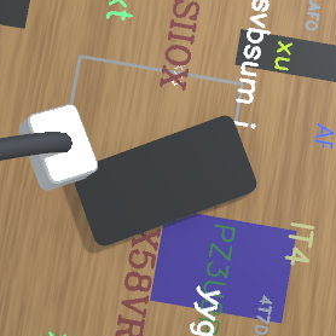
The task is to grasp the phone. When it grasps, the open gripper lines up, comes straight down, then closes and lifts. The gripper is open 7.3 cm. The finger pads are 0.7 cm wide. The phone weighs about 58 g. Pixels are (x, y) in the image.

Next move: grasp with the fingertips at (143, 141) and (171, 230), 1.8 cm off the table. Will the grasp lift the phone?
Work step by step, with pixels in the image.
Way in: clear.
Between the pads: nothing. They close 0.9 cm short of it.
Answer: No.
